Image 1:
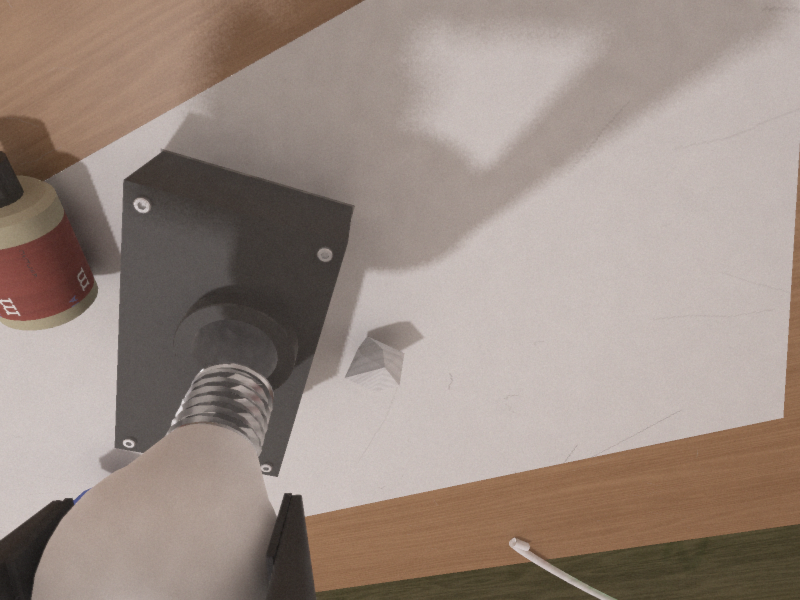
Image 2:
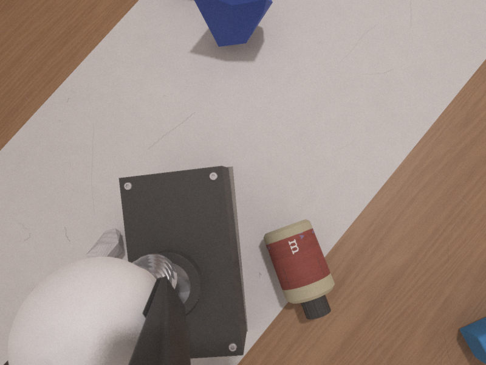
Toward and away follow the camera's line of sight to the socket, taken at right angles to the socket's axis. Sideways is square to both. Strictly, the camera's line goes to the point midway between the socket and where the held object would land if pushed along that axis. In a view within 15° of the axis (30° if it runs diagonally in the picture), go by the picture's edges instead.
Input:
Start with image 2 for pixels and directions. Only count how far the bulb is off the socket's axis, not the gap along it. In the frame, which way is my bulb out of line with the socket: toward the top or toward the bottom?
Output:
top
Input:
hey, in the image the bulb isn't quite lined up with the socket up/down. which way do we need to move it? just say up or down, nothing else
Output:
down
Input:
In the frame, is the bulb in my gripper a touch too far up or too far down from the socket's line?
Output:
up
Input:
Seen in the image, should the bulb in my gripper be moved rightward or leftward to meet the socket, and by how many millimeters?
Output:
Rightward, 3.8 mm
